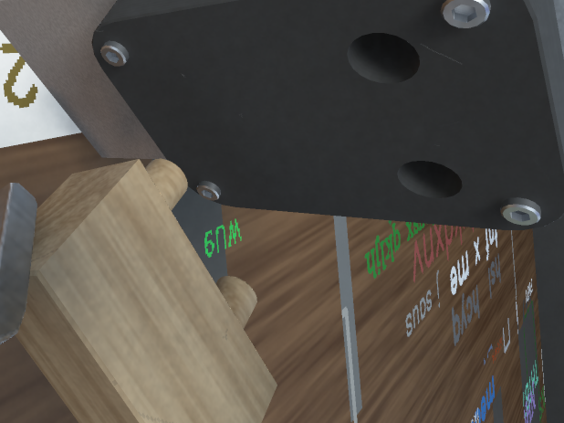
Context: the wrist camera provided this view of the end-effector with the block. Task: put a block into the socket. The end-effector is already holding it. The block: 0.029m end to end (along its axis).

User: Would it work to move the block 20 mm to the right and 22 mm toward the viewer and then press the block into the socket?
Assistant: No. Tilt the block's rear end 6 degrees to the right and 14 degrees away from the viewer, pivoting on its leading end. Roll it 10 degrees clockwise, as seen from its rear end. Then make that move, and push it straight in.

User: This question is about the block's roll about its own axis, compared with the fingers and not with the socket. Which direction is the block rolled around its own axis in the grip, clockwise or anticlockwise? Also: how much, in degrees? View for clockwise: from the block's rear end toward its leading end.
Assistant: 0 degrees

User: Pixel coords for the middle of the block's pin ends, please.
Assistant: [204, 233]

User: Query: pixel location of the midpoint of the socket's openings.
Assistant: [407, 123]

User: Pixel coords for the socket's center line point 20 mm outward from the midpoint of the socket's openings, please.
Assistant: [371, 264]

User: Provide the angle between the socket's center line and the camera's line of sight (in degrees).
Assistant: 49 degrees

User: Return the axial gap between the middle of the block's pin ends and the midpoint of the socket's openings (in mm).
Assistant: 14 mm

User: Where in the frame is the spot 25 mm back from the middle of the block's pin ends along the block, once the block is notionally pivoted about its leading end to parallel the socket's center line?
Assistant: [130, 400]

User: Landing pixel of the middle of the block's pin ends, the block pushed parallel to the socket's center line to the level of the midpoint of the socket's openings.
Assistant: [236, 163]
